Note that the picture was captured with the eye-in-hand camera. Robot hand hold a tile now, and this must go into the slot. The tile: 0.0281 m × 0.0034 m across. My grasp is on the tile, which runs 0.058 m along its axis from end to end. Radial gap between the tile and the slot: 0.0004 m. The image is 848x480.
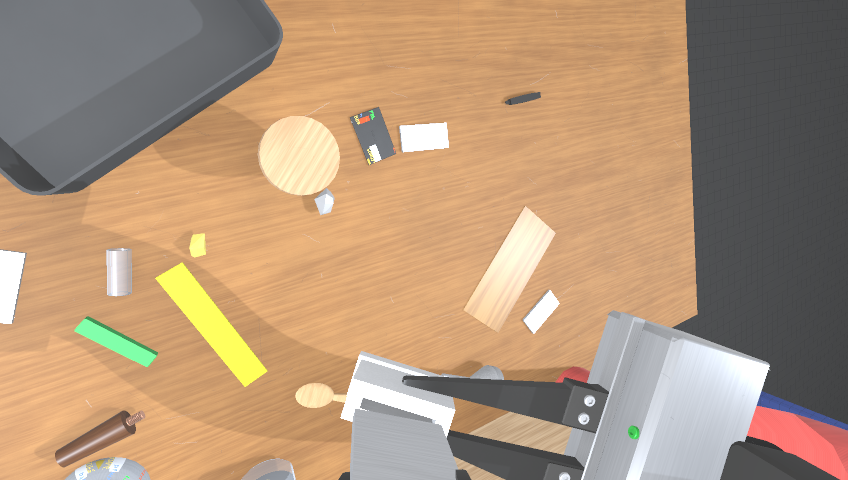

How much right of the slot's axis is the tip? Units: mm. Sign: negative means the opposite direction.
0.2
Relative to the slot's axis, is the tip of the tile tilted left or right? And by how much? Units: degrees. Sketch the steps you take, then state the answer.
Tip at [397, 421]
20 mm back along its center line: [403, 457]
If it were straight, that would be at [393, 455]
The difference has a component of 10.2 px right
At about 3.74 px/mm, that's 10.2 / 3.74 = 2.7 mm
Its back end leans asin(2.7 / 20) = 8° that way, so its tip points left
So: 8° left
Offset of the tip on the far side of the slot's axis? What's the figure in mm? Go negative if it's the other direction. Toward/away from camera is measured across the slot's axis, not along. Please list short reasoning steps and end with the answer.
Tip at [397, 421], slot at [397, 414]
Gap along the axis ≈ 25.5 mm
Pushed straight in, it lands at [401, 390]
Its miss has a component of 23.4 px towards the camera
Scale that way ≈ 2.64 px/mm
Offset = 23.4 / 2.64 = 8.9 mm
So: -8.9
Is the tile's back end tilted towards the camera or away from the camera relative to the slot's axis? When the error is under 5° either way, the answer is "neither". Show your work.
If it were straight, the tile would be seen about 25° from end-on
It's seen about 27° from end-on
Its back end leans 27 - 25 = 2° away from the camera, so its tip points towards the camera
So: neither
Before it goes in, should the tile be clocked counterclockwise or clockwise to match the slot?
clockwise
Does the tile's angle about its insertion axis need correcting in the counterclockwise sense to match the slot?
No.
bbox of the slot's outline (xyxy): [359, 397, 436, 430]
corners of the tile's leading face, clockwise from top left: [355, 408], [441, 424], [438, 434], [352, 418]
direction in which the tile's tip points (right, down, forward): [-0.14, -0.05, 0.99]
